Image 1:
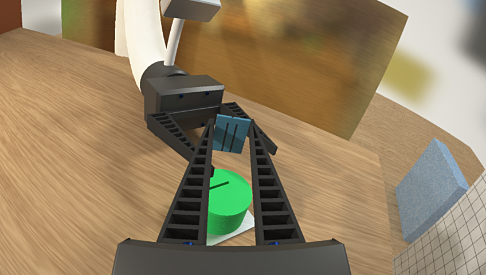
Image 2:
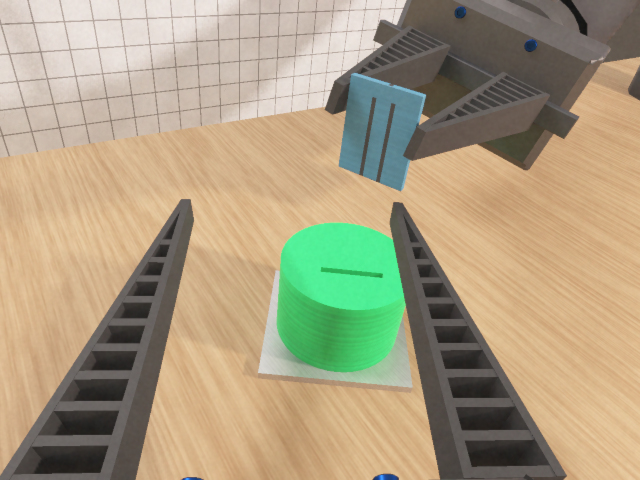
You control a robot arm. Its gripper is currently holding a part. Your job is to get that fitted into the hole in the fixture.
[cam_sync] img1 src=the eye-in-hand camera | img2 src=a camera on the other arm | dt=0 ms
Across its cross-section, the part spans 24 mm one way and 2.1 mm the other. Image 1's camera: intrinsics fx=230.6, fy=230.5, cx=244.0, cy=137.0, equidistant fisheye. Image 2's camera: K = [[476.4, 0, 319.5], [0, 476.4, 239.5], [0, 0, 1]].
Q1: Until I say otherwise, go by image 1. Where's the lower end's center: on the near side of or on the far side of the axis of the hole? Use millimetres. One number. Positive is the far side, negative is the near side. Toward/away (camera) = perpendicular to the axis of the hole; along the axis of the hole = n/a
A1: +0.1
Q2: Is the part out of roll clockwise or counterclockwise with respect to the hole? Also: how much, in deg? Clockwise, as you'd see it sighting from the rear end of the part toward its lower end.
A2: 31° clockwise
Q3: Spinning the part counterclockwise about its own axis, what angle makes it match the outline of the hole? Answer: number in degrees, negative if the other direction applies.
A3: +31
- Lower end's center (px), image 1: (226,151)
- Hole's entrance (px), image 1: (218,185)
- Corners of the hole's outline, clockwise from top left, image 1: (205,188), (228,180), (230,183), (206,190)
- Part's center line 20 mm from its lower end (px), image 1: (230,131)
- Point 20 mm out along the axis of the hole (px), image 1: (221,170)
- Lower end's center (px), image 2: (370,177)
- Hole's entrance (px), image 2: (352,272)
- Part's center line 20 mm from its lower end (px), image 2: (380,122)
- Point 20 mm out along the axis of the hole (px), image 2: (359,231)
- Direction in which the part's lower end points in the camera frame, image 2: [-0.10, 0.79, 0.60]
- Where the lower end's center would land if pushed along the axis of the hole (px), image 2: (352,272)
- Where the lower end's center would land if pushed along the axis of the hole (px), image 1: (217,185)
